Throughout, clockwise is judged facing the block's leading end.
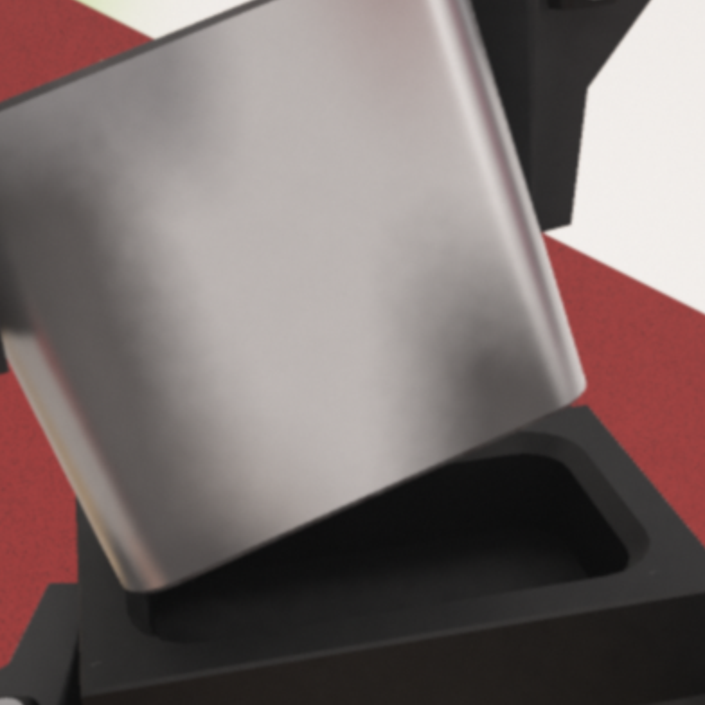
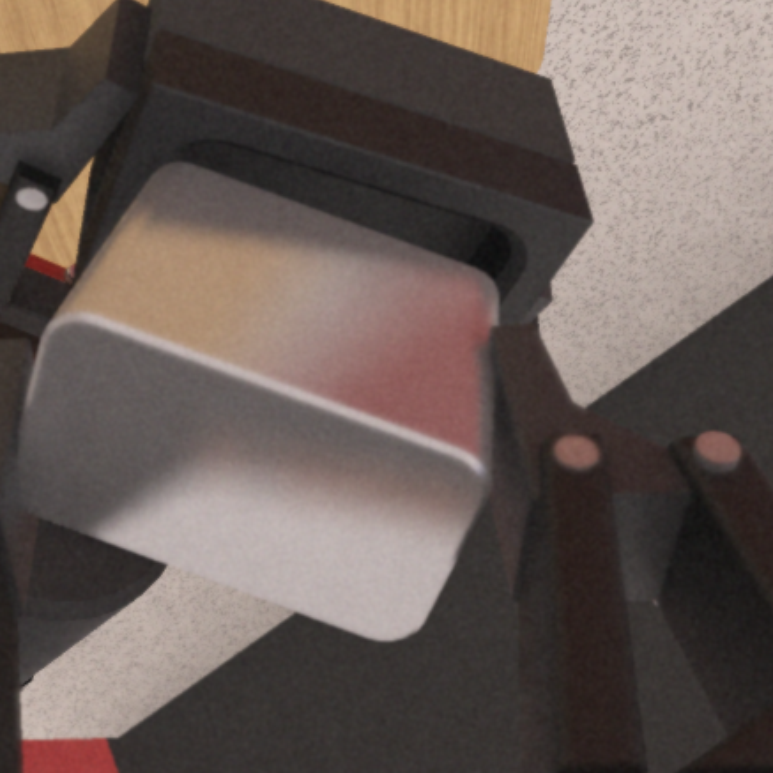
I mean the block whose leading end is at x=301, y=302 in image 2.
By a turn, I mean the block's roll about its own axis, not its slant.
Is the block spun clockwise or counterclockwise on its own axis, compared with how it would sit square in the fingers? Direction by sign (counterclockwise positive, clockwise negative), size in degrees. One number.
19
